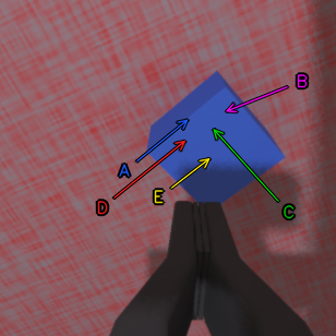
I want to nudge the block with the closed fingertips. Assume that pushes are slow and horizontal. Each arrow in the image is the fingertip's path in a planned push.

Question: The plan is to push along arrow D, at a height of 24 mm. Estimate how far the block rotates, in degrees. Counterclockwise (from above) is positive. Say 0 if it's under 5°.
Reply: -26

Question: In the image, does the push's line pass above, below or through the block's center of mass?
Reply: Above it

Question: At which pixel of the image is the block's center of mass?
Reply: (212, 140)

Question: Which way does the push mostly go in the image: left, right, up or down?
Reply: right
